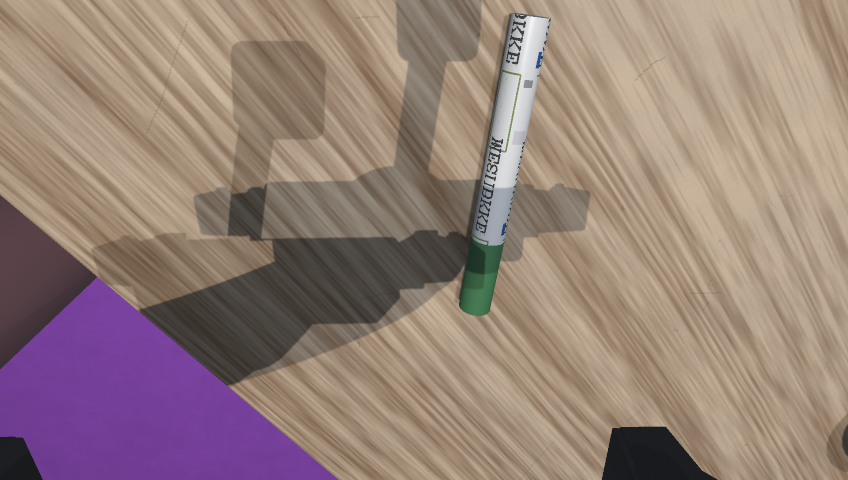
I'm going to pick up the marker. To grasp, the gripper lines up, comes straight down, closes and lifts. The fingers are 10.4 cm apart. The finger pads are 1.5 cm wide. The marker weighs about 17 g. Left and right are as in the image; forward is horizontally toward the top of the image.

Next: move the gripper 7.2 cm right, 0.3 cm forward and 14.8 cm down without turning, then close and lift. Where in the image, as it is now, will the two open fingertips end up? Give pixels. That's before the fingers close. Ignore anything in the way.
[423, 176] and [663, 174]

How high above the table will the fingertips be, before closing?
2.1 cm

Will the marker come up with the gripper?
No

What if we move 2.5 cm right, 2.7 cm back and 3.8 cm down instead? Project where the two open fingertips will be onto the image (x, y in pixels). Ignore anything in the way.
[253, 419] and [636, 413]

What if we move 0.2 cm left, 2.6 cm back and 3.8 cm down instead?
[153, 416] and [540, 410]

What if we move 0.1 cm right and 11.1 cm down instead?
[230, 217] and [511, 214]

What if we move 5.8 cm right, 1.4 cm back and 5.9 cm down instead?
[377, 331] and [726, 326]

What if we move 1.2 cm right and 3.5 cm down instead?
[181, 346] and [610, 340]
